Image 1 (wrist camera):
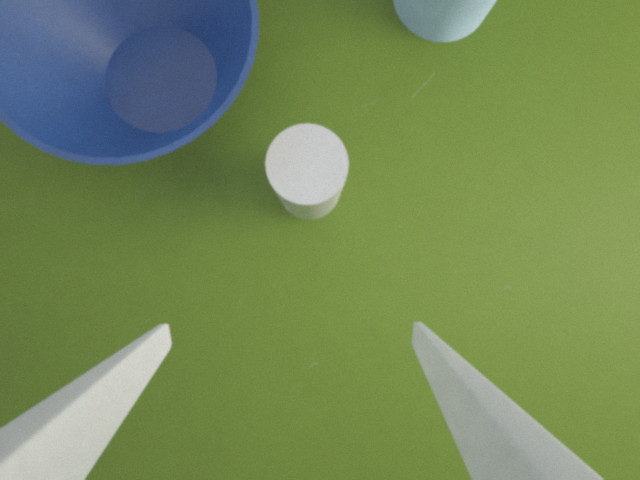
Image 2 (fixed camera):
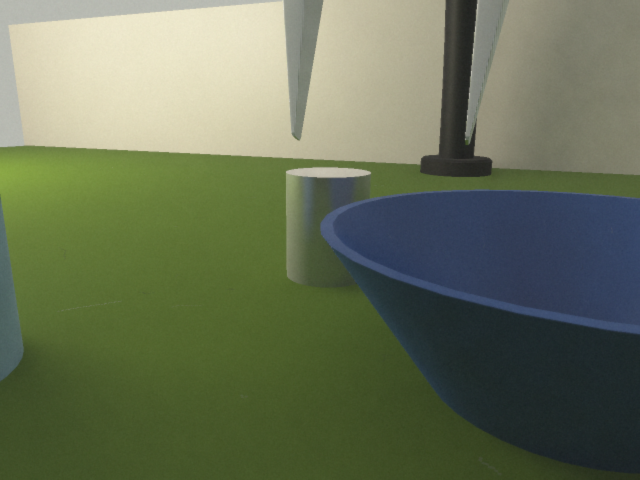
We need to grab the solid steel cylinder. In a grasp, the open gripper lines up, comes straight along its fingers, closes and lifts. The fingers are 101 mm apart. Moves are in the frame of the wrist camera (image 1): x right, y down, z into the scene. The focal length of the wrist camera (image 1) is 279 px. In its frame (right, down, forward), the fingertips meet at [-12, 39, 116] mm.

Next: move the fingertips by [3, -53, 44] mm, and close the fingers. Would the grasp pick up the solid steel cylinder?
No

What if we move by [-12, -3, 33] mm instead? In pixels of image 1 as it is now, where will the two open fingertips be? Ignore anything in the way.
[180, 308] and [370, 307]

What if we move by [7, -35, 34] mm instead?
[217, 247] and [405, 246]
